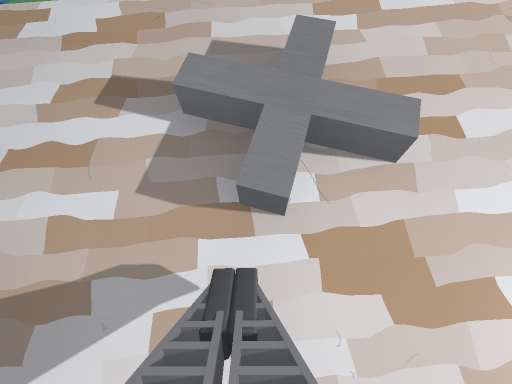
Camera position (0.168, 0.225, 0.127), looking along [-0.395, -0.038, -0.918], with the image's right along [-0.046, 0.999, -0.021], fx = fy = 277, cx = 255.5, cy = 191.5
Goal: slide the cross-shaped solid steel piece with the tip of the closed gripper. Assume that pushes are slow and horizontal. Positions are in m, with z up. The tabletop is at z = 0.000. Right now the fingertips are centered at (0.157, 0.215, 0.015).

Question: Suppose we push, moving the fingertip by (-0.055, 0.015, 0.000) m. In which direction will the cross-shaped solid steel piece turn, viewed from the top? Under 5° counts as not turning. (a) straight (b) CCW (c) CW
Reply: a

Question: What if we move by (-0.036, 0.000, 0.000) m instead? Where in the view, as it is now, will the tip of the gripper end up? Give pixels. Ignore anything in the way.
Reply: (242, 195)

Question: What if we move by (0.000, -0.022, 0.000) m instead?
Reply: (179, 277)

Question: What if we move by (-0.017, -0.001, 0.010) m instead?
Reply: (235, 231)
